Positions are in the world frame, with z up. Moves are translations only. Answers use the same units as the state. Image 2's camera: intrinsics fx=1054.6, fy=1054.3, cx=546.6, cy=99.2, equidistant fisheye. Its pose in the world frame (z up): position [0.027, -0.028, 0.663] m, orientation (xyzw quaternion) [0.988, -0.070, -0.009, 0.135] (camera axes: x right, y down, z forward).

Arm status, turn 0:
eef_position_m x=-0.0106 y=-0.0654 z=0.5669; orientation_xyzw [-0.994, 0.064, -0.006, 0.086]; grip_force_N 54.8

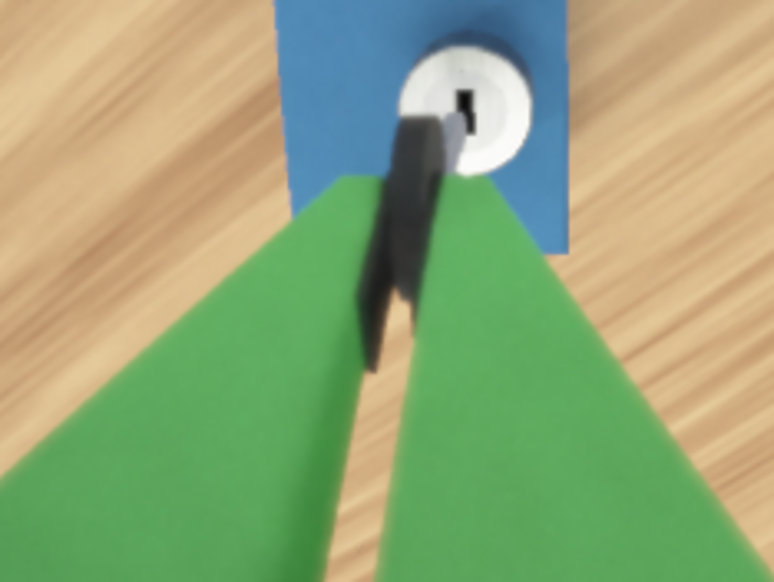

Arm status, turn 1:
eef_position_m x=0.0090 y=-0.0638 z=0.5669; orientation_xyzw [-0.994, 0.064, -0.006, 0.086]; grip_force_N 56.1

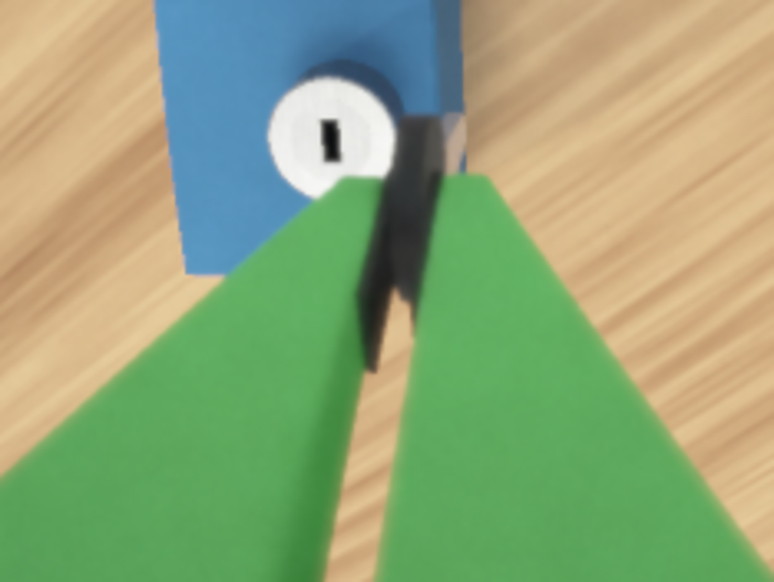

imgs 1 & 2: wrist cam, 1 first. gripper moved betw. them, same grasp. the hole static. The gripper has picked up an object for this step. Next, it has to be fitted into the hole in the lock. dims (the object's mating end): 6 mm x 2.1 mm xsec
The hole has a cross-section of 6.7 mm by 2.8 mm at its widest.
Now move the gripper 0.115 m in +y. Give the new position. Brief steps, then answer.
Now at x=0.0090 y=-0.0638 z=0.5669
Move by x=0.0000 y=0.1150 z=0.0000
x: 0.0090 + 0.0000 = 0.0090
y: -0.0638 + 0.1150 = 0.0512
z: 0.5669 + 0.0000 = 0.5669
So: x=0.0090 y=0.0512 z=0.5669
